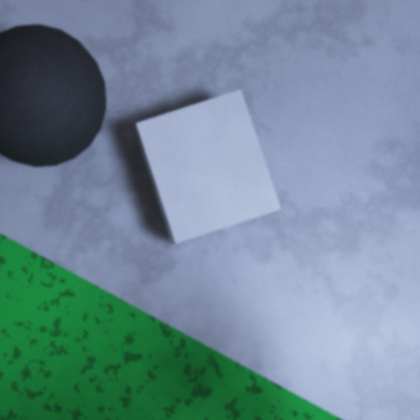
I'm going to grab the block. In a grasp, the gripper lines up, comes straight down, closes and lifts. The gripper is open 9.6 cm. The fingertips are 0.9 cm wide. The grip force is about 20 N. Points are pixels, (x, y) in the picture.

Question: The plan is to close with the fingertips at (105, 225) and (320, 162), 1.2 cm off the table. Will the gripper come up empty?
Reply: No.
